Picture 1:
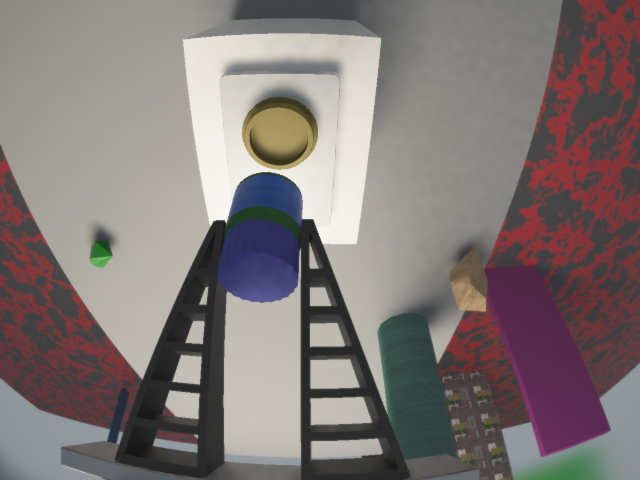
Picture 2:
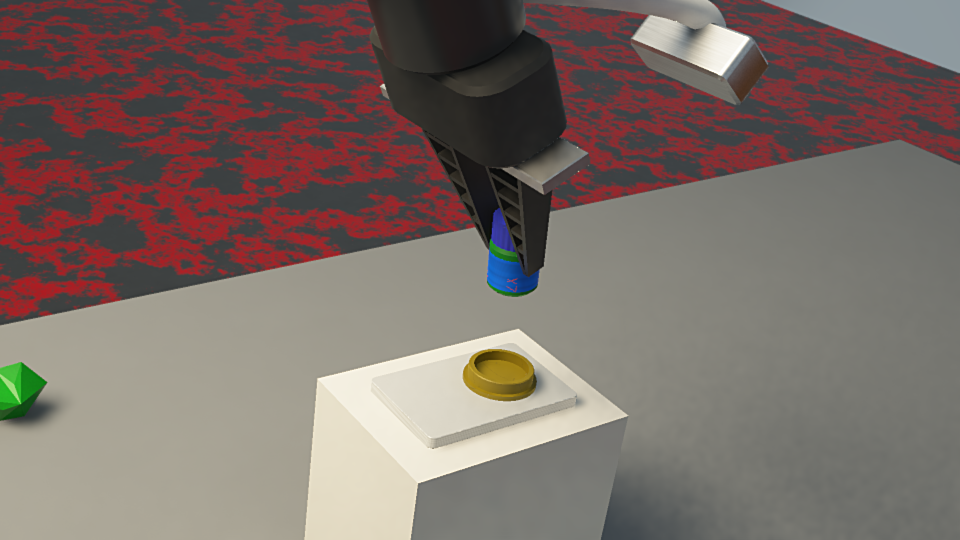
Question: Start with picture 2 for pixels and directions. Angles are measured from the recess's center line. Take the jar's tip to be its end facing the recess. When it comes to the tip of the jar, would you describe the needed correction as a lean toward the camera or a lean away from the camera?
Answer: Toward

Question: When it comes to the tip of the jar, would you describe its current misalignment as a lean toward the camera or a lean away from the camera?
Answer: Away

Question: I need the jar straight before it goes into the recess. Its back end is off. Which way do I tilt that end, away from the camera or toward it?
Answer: Away from the camera.

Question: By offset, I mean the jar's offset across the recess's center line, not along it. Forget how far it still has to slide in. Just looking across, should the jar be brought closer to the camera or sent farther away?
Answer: farther away

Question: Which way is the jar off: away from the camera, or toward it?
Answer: toward

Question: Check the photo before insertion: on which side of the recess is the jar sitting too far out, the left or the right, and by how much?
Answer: The left, 1.2 mm

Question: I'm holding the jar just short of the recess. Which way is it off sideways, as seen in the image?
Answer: Left.

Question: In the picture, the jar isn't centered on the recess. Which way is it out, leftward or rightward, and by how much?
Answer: Leftward, 1.2 mm

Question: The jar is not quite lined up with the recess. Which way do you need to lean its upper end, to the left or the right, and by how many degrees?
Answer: To the right, 3°
